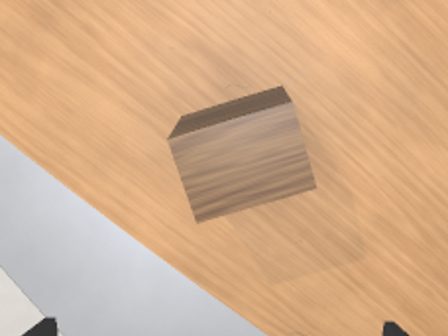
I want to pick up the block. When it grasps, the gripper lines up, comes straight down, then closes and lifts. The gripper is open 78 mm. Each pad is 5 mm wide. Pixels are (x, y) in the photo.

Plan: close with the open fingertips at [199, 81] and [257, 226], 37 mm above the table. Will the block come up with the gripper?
Yes.
